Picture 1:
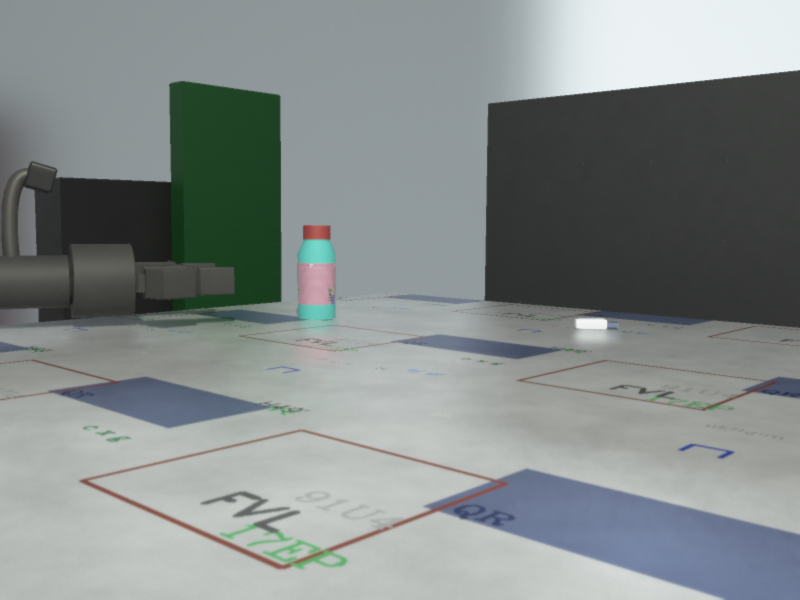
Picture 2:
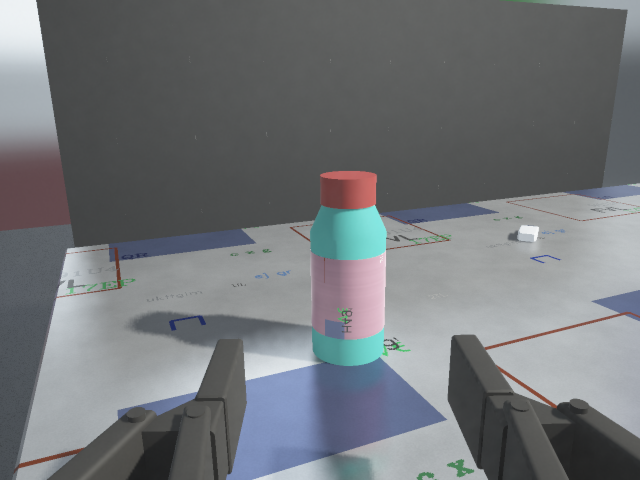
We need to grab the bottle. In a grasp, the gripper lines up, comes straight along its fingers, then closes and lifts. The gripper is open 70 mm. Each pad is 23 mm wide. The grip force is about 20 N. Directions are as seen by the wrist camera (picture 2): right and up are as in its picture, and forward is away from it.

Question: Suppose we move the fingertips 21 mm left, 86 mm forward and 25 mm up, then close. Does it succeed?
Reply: No.

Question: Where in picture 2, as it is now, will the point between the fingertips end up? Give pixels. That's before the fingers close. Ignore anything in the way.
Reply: [297, 277]

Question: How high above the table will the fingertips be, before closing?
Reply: 44 mm
